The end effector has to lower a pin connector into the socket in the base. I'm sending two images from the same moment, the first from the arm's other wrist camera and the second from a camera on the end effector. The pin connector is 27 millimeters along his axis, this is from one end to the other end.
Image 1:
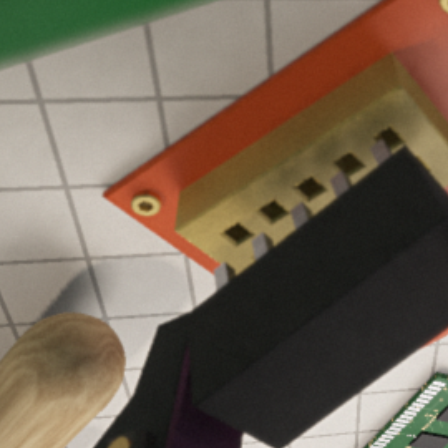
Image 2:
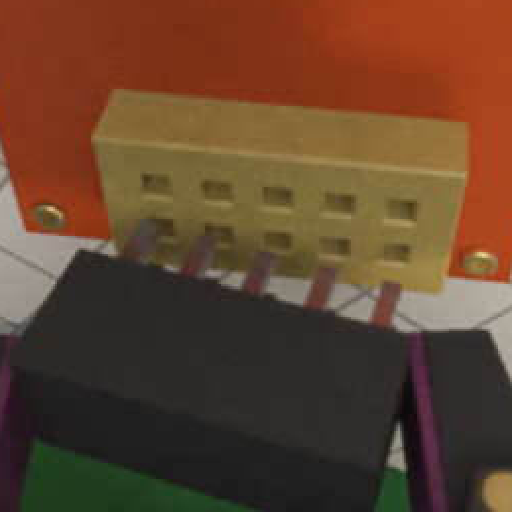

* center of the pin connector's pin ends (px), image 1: x=316, y=223
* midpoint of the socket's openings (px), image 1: x=324, y=202
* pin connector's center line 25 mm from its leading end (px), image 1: x=353, y=335
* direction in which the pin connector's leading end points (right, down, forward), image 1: [-0.29, -0.54, 0.79]
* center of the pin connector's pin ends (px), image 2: x=268, y=278
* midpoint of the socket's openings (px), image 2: x=276, y=221
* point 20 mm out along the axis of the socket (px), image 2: x=250, y=342
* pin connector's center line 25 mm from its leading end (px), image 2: x=193, y=441
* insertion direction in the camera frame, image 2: [0.14, -0.71, 0.69]
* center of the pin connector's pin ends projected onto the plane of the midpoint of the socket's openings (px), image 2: x=276, y=236
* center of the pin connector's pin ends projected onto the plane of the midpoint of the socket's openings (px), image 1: x=313, y=193
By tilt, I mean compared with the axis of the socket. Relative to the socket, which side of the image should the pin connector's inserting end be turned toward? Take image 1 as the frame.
Right
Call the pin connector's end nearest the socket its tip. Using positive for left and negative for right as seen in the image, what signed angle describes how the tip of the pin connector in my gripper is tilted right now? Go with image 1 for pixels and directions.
8°
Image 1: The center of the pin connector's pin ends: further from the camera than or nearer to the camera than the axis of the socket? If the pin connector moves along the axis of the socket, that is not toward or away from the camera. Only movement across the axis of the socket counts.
nearer
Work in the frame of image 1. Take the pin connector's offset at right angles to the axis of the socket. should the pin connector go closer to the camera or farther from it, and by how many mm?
farther from the camera, 2 mm
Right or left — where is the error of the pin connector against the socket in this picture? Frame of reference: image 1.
Left
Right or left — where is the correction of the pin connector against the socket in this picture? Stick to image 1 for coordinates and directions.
Right
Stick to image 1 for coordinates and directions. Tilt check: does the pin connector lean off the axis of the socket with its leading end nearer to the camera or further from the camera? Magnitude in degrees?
further, 6°
